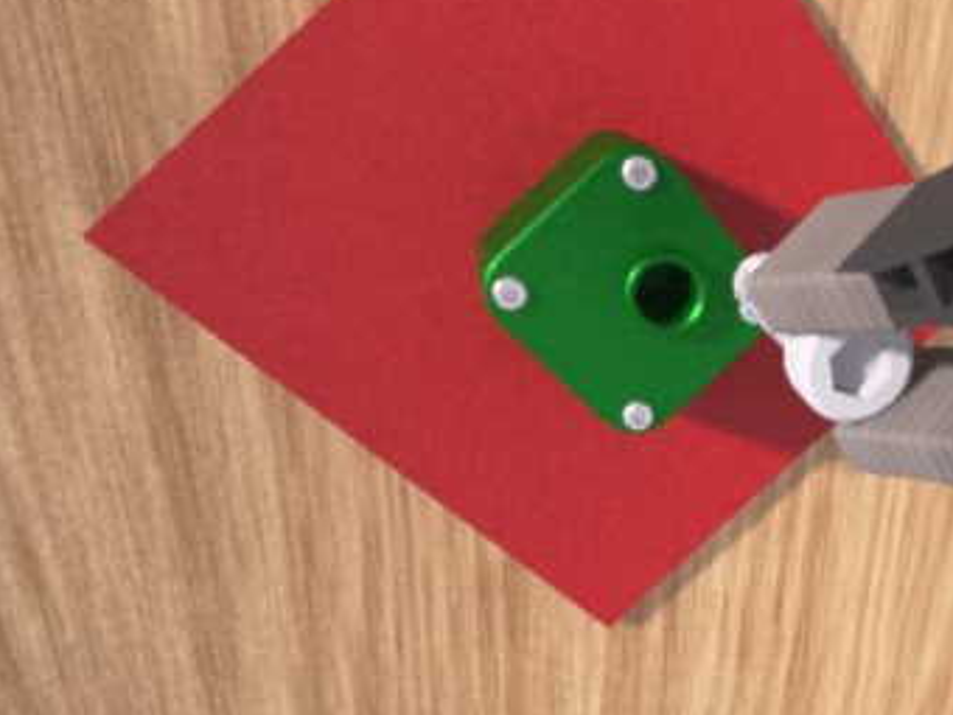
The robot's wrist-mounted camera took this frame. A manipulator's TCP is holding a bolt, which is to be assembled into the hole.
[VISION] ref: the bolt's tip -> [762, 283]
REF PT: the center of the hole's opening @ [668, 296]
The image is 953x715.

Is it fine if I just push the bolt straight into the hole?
No. Move the bolt 11.8 mm left and 5.8 mm toward the bottom of the picture. Then guide it straight in.
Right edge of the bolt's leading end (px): [791, 281]
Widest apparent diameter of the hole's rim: 63 px
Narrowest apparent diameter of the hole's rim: 62 px
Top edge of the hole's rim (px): [665, 264]
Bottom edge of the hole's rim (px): [671, 327]
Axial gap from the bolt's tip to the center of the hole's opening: 19.5 mm
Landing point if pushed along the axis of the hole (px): [730, 257]
